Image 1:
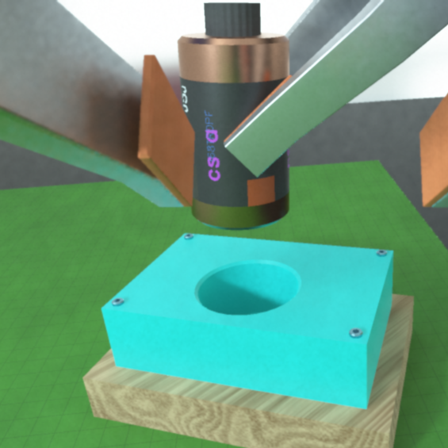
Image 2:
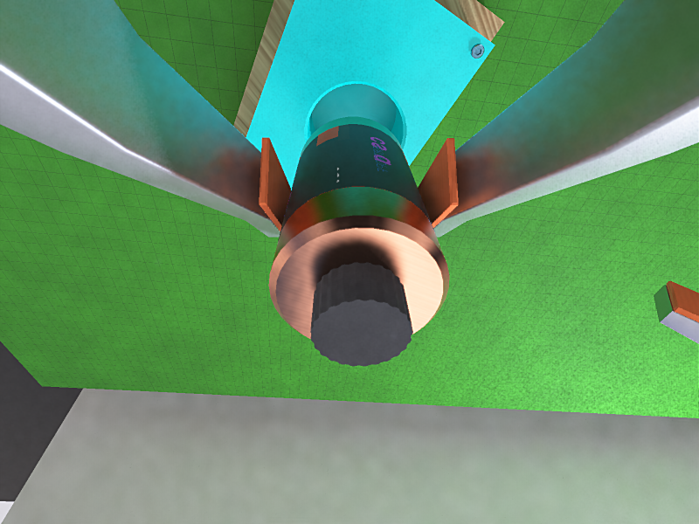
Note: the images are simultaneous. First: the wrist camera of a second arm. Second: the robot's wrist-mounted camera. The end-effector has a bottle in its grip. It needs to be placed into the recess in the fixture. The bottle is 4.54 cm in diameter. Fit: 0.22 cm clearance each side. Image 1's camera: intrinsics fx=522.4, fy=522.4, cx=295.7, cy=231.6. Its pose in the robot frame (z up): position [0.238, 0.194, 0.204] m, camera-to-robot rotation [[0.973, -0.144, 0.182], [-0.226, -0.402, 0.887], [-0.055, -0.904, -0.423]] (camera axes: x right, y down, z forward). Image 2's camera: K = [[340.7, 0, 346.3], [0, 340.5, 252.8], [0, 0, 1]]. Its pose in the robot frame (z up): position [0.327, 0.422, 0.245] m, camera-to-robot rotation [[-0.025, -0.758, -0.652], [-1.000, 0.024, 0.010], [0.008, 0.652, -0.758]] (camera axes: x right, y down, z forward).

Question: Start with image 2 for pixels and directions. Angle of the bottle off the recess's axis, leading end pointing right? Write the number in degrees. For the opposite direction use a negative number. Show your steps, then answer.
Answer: Leading end at (352,169)
50 mm back along its center line: (355,235)
If it were straight, that would be at (355,242)
The difference has a component of 1.1 px right
At about 3.15 px/mm, that's 1.1 / 3.15 = 0.3 mm
Its rear end leans asin(0.3 / 50) = 0° that way
Answer: 0
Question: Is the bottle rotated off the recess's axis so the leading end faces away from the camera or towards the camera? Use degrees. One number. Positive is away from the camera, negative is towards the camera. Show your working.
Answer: Leading end at (352,169)
50 mm back along its center line: (355,235)
If it were straight, that would be at (355,242)
The difference has a component of 7.3 px towards the camera
At about 2.47 px/mm, that's 7.3 / 2.47 = 3.0 mm
Its rear end leans asin(3.0 / 50) = 3° that way, so its leading end points away from the camera
Answer: 3
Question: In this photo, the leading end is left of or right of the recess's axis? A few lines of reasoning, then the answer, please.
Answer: Leading end at (352,169), recess at (355,136)
Gap along the axis ≈ 38.0 mm
Pushed straight in, it lands at (350,135)
Its miss has a component of 4.8 px left
Scale that way ≈ 1.94 px/mm
Offset = 4.8 / 1.94 = 2.5 mm
Answer: left
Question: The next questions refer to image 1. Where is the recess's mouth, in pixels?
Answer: (248,284)
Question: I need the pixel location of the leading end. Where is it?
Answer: (241,212)
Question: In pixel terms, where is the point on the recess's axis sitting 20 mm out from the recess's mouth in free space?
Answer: (244,248)
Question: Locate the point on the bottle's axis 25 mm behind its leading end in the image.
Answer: (238,160)
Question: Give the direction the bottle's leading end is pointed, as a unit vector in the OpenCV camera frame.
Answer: [0.00, 0.91, 0.42]
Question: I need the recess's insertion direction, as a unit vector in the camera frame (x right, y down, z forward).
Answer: [0.05, 0.90, 0.42]
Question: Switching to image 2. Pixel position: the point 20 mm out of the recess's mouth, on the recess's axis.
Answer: (356,153)
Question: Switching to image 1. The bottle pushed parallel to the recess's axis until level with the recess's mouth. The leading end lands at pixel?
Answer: (248,282)
